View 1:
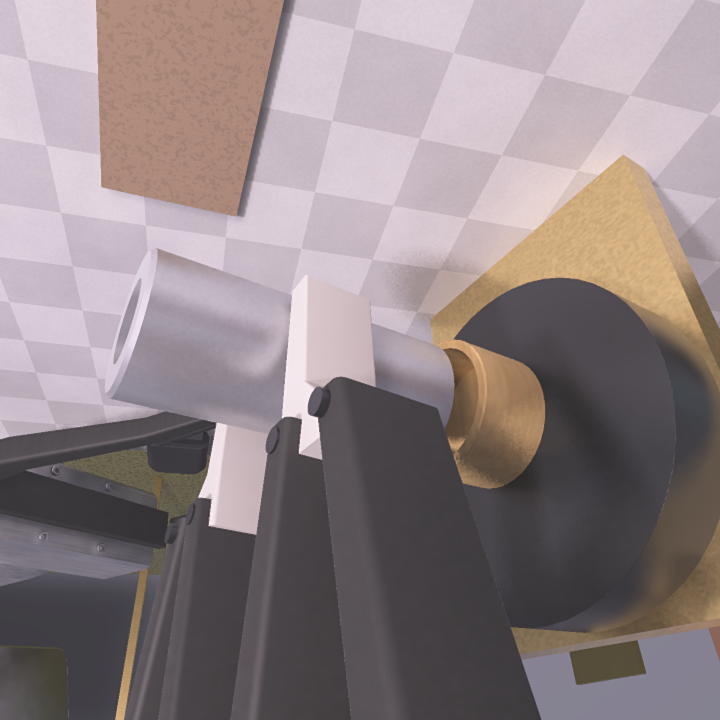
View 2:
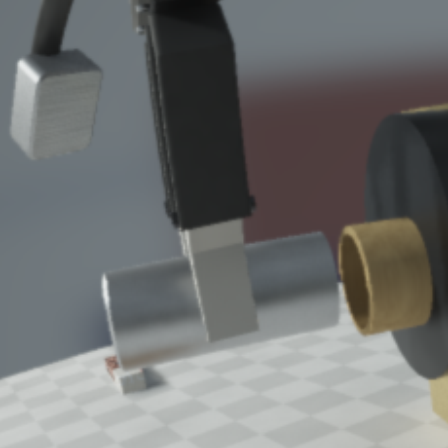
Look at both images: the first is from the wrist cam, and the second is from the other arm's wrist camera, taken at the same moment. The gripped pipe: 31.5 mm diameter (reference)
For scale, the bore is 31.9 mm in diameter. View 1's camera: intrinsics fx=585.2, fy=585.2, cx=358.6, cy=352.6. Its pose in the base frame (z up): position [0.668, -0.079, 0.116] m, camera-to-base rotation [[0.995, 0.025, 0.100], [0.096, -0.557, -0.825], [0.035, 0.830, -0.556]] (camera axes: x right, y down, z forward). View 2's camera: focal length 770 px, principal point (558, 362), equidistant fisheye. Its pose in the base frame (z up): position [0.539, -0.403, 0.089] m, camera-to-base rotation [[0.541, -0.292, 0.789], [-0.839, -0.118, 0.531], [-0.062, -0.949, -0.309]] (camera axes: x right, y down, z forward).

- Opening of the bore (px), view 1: (437, 405)
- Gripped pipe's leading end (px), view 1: (414, 402)
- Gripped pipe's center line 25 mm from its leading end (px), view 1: (328, 378)
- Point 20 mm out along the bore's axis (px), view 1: (374, 387)
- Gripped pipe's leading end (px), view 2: (326, 279)
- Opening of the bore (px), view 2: (354, 281)
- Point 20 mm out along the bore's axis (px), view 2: (295, 292)
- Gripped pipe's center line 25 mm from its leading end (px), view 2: (252, 293)
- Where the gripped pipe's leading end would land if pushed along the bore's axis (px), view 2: (352, 274)
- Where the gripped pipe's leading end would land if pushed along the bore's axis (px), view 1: (441, 410)
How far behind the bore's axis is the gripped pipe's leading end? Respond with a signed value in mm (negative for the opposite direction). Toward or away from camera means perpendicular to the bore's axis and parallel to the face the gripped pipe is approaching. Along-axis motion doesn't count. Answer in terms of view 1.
-2
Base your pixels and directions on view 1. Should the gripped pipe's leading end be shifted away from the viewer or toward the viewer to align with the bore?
Away
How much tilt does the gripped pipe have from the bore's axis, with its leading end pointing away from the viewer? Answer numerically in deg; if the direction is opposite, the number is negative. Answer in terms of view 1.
-0.3
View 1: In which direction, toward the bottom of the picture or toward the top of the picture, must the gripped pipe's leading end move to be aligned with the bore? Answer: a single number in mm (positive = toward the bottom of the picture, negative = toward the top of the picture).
-1
